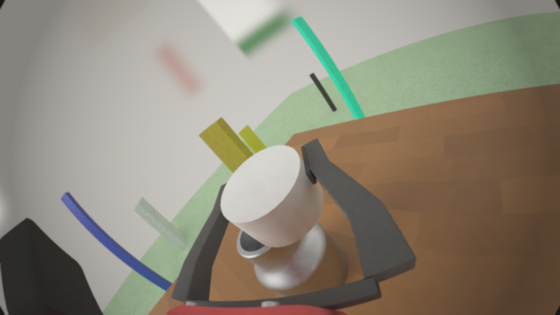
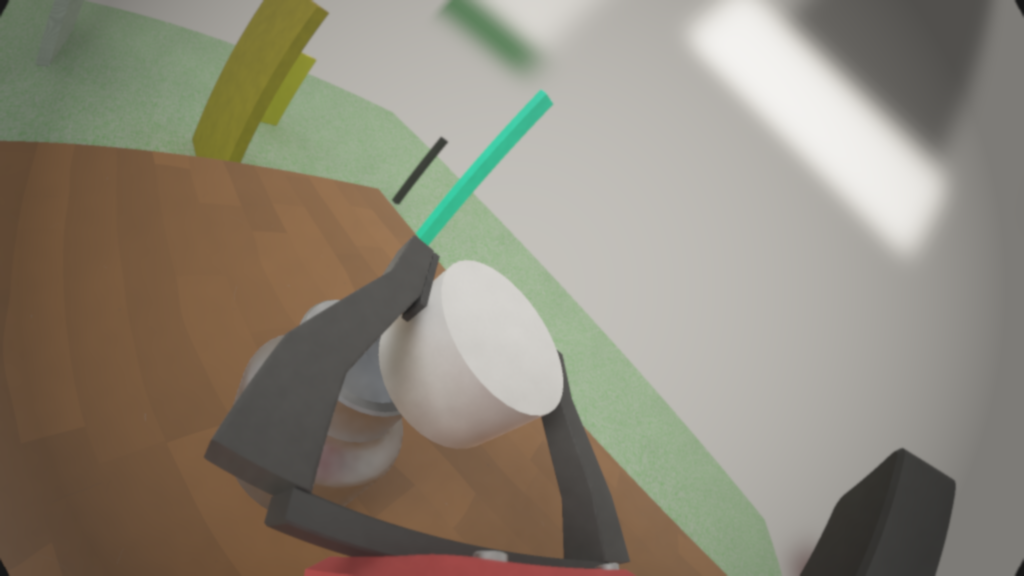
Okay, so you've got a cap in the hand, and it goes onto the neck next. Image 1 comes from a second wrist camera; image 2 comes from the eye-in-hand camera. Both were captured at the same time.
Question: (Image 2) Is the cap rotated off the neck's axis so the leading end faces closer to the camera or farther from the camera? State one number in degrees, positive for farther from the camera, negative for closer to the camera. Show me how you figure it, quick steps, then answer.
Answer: Leading end at (444, 375)
30 mm back along its center line: (508, 333)
If it were straight, that would be at (501, 318)
The difference has a component of 4.7 px closer to the camera
At about 1.38 px/mm, that's 4.7 / 1.38 = 3.4 mm
Its rear end leans asin(3.4 / 30) = 7° that way, so its leading end points farther from the camera
Answer: 7
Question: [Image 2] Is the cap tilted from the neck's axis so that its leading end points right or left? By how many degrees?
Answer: Left, 8°
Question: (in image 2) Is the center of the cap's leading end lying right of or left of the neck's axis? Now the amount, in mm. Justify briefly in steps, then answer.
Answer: Leading end at (444, 375), neck at (366, 351)
Gap along the axis ≈ 6.8 mm
Pushed straight on, it lands at (433, 386)
Its miss has a component of 72.8 px right
Scale that way ≈ 2.98 px/mm
Offset = 72.8 / 2.98 = 24.4 mm
Answer: Right, 24.4 mm
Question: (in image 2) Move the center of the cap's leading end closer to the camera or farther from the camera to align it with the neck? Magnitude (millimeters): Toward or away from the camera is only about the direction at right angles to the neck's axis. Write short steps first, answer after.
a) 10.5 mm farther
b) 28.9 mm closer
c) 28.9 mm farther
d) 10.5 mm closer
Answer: Image 2: leading end at (444, 375), neck at (366, 351)
Image 1: leading end at (285, 208), neck at (259, 228)
Let g be the gap along the axis, d the offset away from image 2's camera, and s the offset to the right in image 2
s ≈ 24.4 mm
In image 2 it looks 9.8 mm out along the axis: 0.75 g + 0.65 d - 0.09 s = 9.8
In image 1 it looks -19.8 mm across the axis (down is positive): -0.91 d - 0.42 s = -19.8
Solving: g = 6.9 mm, d = 10.5 mm
Answer: d
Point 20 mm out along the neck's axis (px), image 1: (240, 211)
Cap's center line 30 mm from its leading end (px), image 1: (256, 180)
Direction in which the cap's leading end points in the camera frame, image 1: [0.52, 0.67, 0.53]
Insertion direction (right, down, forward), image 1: [0.59, 0.72, 0.37]
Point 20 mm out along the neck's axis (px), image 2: (397, 311)
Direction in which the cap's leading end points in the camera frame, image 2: [-0.74, 0.54, 0.40]
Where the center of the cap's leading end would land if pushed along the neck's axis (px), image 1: (291, 215)
